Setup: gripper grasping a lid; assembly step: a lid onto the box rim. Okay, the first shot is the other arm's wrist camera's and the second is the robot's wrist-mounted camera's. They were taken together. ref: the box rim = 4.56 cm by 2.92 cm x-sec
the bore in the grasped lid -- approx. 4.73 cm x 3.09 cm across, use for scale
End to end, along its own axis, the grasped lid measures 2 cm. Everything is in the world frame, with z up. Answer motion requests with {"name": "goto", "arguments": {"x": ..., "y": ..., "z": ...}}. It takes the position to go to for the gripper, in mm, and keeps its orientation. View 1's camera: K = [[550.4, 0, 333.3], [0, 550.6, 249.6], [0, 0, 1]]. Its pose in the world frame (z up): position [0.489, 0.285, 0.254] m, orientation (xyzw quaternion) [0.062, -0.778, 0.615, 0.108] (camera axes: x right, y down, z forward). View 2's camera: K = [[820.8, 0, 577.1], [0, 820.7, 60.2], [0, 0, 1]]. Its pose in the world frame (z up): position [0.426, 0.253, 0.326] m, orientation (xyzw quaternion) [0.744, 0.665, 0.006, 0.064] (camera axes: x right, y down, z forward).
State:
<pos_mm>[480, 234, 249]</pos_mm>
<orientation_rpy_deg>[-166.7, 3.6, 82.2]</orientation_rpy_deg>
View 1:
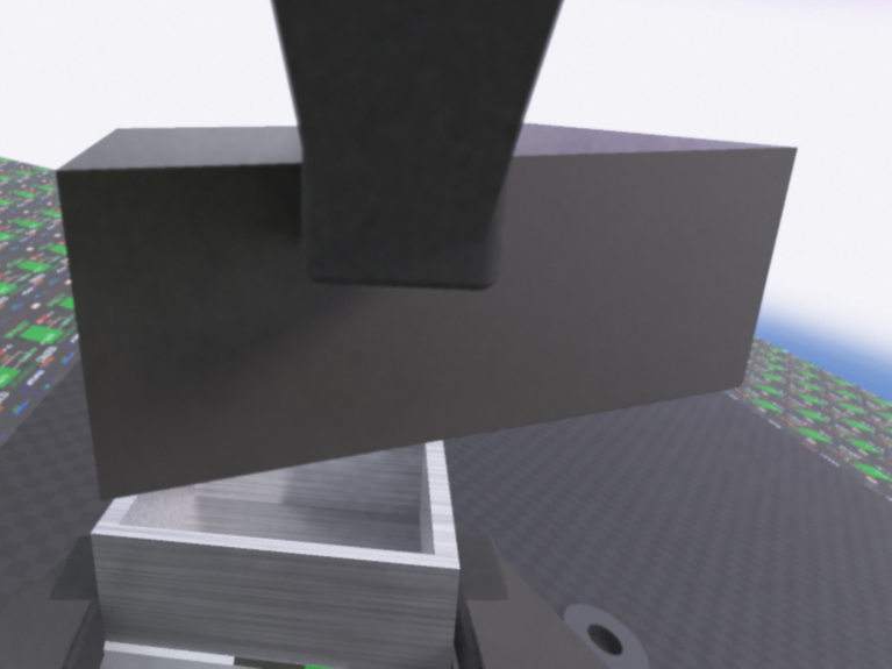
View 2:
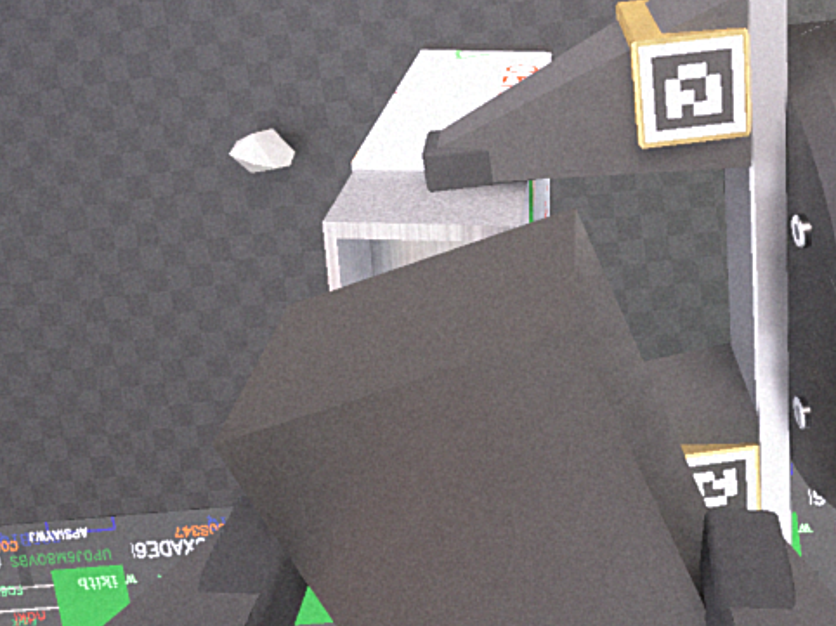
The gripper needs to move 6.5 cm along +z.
{"name": "goto", "arguments": {"x": 480, "y": 234, "z": 314}}
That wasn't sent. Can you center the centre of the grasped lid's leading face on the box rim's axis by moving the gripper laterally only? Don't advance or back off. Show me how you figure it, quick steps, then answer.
Now at [480, 234, 249]
Move by [11, -19, -2]
x: 480 + 11 = 491
y: 234 - 19 = 215
z: 249 - 2 = 247
Answer: {"name": "goto", "arguments": {"x": 491, "y": 215, "z": 247}}
